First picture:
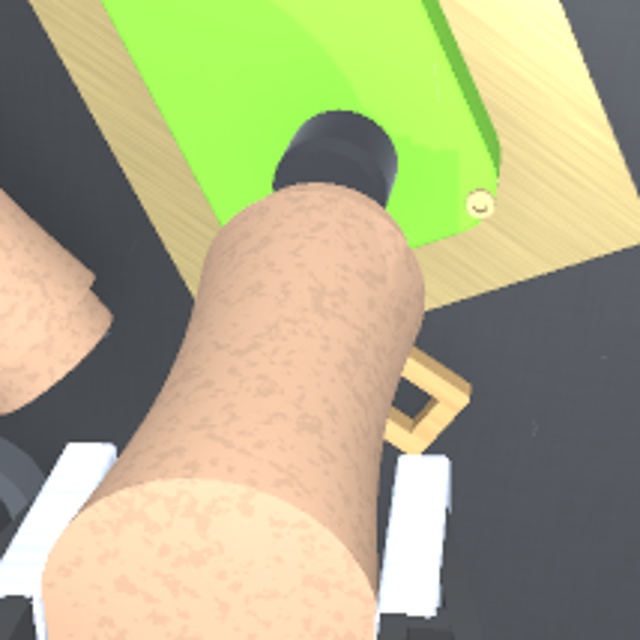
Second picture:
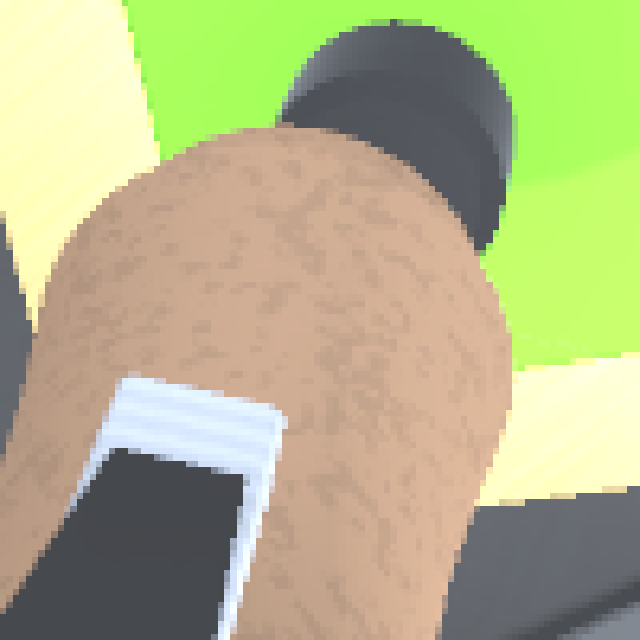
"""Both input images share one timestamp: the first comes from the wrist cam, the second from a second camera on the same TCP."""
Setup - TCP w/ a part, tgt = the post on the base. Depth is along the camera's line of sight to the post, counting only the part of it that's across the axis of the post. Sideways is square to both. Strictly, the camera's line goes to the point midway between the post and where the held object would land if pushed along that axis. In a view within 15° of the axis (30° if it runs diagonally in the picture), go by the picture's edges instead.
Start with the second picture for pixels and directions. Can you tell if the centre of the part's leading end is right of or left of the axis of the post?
left
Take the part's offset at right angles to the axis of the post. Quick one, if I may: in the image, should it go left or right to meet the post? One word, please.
right
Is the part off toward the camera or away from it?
away
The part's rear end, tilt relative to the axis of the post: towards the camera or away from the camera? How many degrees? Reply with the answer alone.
away, 3°
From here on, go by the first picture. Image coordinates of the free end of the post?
(328, 195)
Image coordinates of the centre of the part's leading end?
(321, 266)
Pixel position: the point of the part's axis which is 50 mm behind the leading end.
(267, 435)
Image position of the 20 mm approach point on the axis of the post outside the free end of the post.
(306, 245)
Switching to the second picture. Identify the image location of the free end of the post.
(378, 196)
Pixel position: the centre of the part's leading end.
(292, 303)
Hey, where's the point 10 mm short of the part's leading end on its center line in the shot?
(274, 362)
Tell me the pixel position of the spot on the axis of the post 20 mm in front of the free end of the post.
(347, 290)
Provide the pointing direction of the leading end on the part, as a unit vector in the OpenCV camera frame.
[0.07, -0.35, 0.93]
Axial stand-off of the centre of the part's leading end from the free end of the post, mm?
19.6 mm
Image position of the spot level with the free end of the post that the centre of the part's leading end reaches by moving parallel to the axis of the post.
(326, 210)
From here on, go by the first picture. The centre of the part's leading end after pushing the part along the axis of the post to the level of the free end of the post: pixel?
(341, 216)
